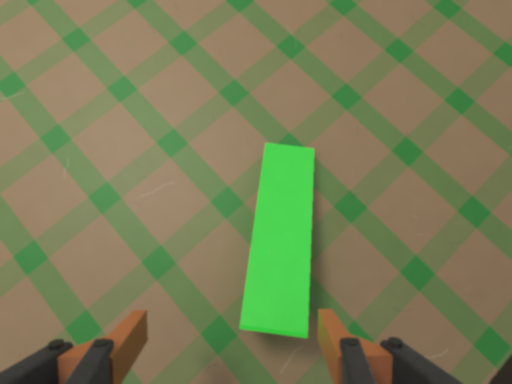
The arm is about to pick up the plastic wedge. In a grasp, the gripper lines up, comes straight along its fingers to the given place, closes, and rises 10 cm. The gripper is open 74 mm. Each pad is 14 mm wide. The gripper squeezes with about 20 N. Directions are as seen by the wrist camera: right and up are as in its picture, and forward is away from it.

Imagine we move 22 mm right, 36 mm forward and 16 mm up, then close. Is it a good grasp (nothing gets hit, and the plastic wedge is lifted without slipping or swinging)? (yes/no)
no

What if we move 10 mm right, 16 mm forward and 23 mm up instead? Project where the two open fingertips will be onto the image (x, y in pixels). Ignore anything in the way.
(179, 265) and (332, 264)

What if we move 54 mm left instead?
(22, 325) and (192, 324)

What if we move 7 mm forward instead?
(152, 319) and (314, 318)
